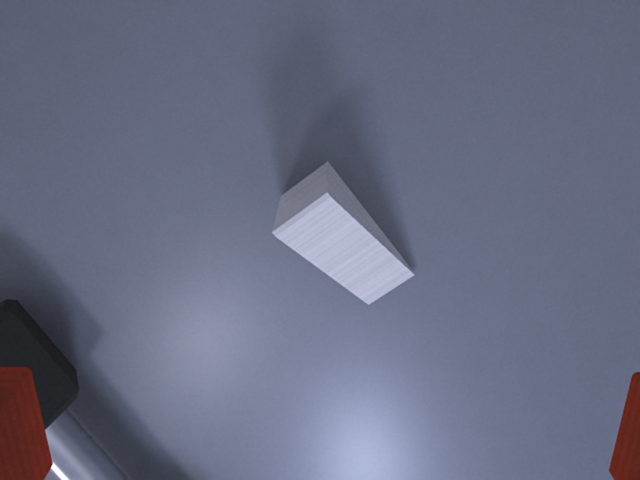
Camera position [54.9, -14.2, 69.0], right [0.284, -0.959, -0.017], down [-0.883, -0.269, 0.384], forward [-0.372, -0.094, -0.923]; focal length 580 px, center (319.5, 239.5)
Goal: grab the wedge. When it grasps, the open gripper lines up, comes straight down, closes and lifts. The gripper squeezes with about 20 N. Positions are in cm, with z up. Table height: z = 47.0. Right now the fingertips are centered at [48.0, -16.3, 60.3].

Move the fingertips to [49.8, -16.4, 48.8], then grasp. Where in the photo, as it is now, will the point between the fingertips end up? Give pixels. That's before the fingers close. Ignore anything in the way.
[347, 167]

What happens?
It slips out as the fingers close.

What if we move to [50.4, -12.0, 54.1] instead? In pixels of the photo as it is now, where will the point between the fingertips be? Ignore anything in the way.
[198, 152]

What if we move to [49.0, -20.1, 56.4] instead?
[486, 316]

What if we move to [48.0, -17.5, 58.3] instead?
[379, 370]
